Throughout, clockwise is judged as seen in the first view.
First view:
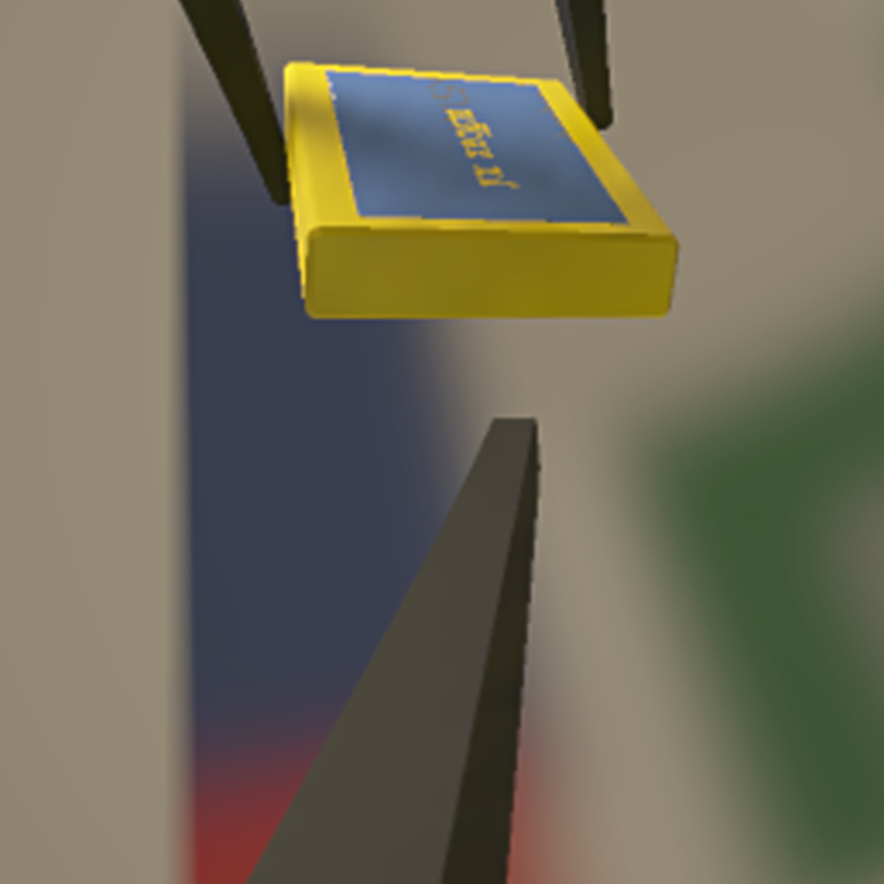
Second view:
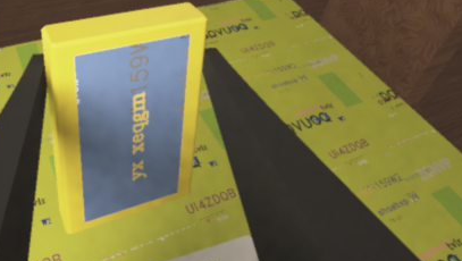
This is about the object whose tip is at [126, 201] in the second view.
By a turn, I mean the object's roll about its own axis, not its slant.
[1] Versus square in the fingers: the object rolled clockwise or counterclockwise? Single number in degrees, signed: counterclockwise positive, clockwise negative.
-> -17
